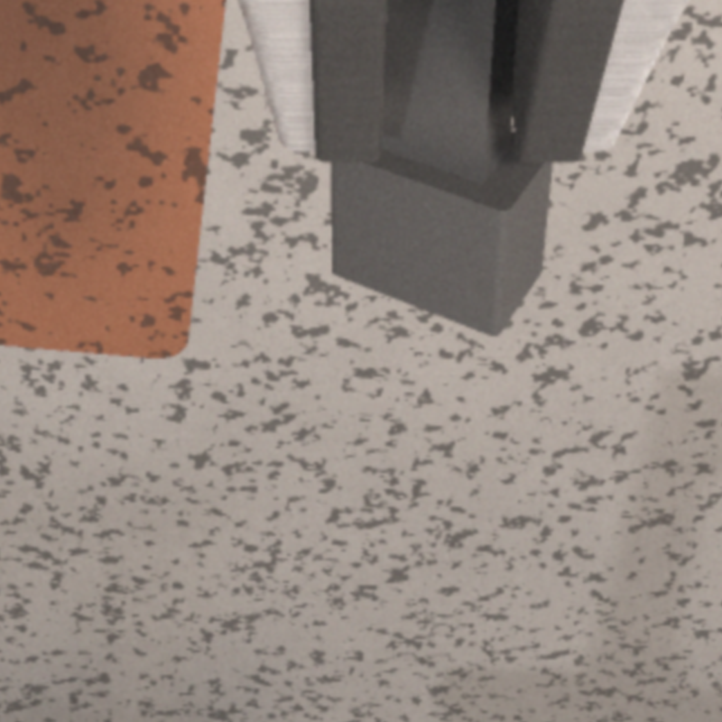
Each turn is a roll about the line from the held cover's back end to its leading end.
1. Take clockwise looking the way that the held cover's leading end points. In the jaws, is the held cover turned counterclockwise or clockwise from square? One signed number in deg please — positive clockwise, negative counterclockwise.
+30

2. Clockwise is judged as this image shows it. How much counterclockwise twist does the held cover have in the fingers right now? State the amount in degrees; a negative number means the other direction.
-30

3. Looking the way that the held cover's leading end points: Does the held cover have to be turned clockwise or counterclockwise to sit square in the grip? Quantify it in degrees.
30° counterclockwise
